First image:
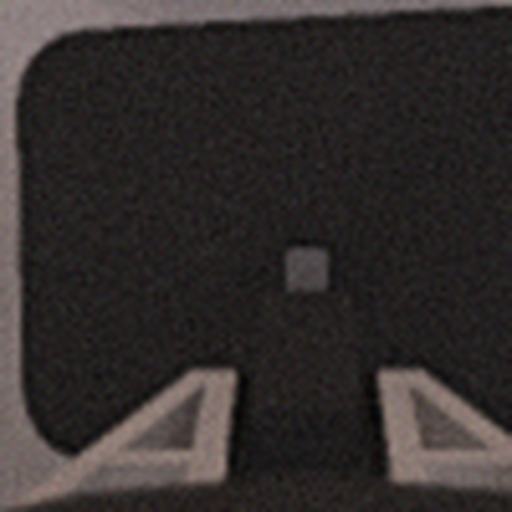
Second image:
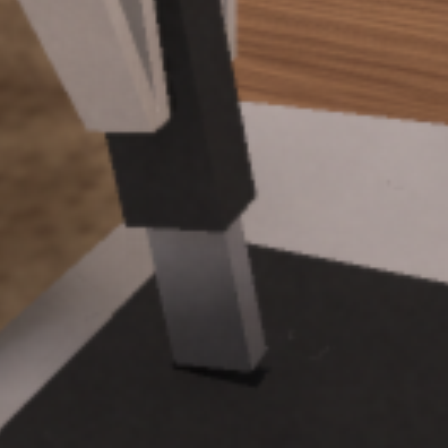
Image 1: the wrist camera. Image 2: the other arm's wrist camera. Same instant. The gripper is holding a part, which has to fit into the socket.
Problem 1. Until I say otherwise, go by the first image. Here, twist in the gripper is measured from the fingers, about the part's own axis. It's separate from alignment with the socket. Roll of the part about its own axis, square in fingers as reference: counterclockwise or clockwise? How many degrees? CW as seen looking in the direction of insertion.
0°

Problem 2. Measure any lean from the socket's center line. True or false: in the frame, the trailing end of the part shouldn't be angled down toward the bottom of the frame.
True

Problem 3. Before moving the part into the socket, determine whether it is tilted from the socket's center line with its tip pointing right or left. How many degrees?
left, 5°

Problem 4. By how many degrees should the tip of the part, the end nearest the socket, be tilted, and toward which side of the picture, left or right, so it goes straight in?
5° to the right
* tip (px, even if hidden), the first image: [307, 293]
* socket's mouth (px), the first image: [308, 291]
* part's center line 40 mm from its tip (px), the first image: [307, 430]
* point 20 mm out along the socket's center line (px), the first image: [292, 317]
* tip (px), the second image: [220, 359]
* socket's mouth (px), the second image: [220, 367]
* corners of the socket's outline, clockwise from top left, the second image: [186, 349], [268, 368], [254, 386], [171, 367]
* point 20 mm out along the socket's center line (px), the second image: [223, 220]
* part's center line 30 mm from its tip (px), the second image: [176, 137]
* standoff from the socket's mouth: 1.2 mm
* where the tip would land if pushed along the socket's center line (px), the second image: [220, 367]
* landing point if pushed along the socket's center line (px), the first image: [308, 291]
